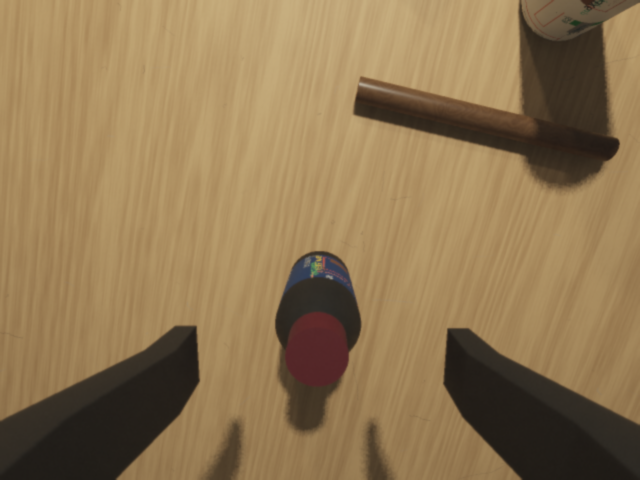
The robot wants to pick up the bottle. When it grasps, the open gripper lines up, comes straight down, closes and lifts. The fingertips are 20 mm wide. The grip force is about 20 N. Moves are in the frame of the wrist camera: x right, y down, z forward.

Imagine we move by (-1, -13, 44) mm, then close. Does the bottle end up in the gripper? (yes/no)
no

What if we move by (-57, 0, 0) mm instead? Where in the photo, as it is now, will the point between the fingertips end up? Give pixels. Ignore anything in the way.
(150, 355)

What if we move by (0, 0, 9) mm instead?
(321, 347)
